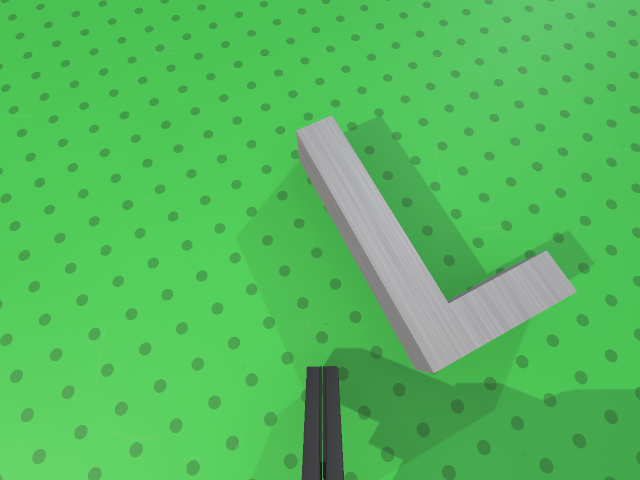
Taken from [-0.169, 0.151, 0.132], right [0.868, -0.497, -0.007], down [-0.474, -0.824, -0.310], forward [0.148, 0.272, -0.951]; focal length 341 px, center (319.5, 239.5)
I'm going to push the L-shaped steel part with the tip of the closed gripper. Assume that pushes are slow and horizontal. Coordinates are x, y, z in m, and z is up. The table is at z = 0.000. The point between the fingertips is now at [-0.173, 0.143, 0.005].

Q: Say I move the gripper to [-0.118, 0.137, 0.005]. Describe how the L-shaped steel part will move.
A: It slides, and turns counterclockwise by about 25° (seen from above).
